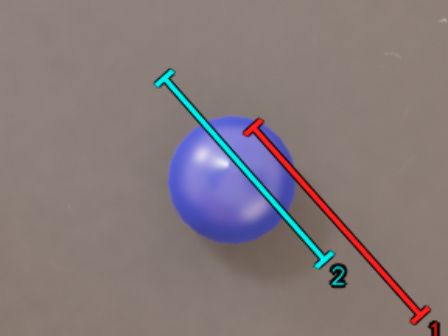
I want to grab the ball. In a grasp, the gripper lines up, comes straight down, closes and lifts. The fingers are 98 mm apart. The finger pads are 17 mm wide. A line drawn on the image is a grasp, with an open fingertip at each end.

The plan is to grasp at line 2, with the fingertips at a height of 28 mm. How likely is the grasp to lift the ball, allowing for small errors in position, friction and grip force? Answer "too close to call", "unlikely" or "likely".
likely
